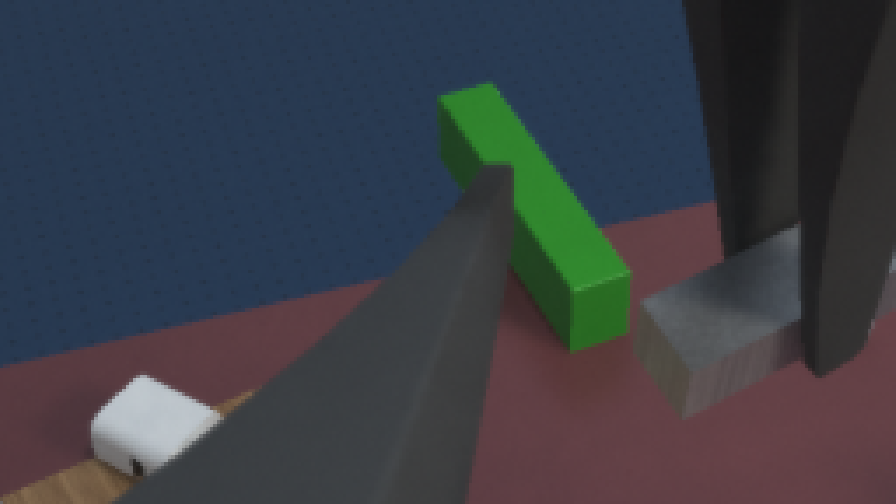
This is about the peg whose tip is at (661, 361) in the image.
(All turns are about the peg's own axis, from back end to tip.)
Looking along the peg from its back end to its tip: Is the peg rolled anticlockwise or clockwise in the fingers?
anticlockwise
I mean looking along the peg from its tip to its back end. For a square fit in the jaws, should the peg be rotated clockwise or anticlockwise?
anticlockwise
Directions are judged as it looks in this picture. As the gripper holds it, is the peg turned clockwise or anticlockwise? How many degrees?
clockwise, 9.0°
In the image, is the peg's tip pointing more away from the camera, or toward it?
toward
